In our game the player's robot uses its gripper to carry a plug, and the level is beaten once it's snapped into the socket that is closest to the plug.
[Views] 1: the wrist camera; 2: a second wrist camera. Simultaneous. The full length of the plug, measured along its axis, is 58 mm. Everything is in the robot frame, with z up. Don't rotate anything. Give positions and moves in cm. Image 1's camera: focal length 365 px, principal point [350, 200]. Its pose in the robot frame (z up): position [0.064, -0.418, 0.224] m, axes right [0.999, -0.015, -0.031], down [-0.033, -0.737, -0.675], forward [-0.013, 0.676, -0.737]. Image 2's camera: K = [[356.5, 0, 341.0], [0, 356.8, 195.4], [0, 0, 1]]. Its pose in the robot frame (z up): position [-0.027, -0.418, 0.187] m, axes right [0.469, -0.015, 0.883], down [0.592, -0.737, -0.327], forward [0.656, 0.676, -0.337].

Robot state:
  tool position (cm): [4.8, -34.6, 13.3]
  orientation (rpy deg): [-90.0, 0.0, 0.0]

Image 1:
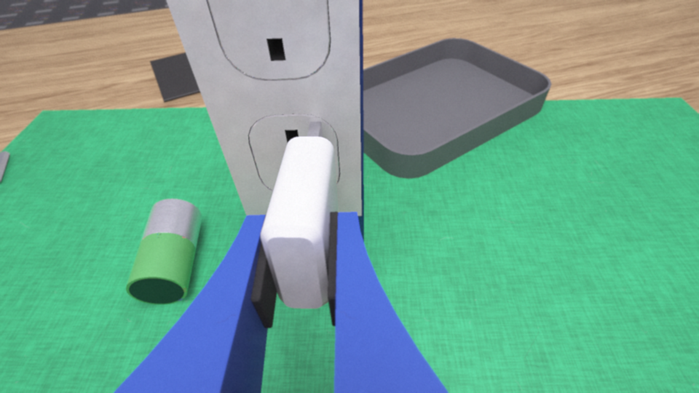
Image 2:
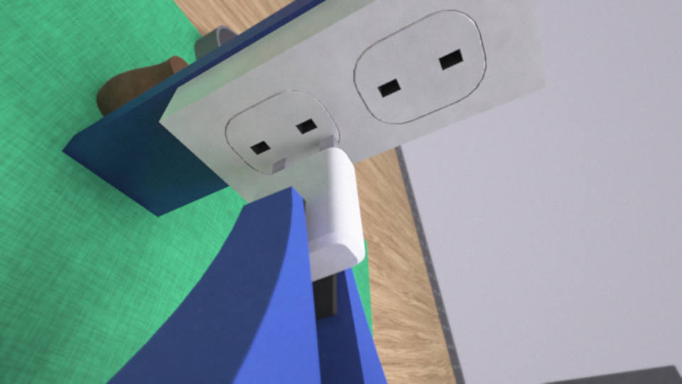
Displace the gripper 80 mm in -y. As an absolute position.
[4.8, -42.6, 13.3]
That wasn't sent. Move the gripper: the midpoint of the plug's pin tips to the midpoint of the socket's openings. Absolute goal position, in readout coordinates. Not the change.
[3.8, -34.5, 12.9]
